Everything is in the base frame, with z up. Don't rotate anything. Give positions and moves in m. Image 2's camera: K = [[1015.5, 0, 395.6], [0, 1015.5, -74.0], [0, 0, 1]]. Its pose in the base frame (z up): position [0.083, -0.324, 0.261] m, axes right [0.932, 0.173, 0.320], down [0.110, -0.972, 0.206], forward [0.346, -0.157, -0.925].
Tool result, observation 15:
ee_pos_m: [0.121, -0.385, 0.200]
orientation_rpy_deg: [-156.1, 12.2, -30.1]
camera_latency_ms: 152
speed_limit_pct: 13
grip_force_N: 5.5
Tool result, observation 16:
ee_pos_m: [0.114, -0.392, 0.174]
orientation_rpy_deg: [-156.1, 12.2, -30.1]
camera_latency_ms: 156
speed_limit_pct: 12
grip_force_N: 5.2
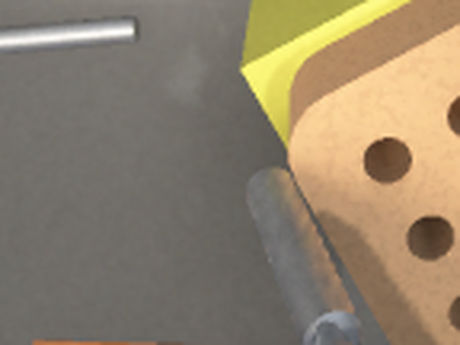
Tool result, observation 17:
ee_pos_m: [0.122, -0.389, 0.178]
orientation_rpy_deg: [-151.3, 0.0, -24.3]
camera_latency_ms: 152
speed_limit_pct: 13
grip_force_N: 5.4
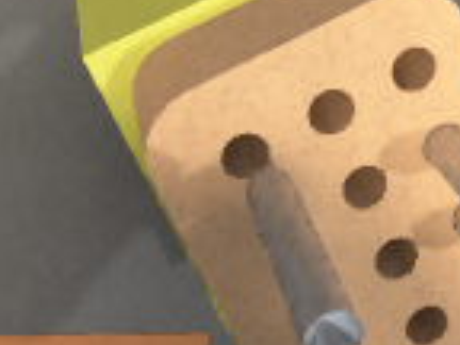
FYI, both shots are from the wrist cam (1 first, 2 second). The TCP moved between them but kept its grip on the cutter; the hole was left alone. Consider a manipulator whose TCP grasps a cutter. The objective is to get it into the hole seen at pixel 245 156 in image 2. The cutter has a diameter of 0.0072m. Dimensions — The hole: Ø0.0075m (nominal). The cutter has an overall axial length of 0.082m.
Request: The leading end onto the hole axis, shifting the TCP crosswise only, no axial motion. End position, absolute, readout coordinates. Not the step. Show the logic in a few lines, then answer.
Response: Now at [0.122, -0.389, 0.178]
Move by [-0.002, 0.002, 0.000]
x: 0.122 - 0.002 = 0.120
y: -0.389 + 0.002 = -0.387
z: 0.178 + 0.000 = 0.178
Answer: [0.120, -0.387, 0.178]

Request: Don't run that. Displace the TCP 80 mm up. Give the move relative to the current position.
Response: [0.000, 0.000, 0.080]

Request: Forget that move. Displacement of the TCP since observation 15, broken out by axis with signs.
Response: [0.001, -0.004, -0.022]

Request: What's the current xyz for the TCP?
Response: [0.122, -0.389, 0.178]
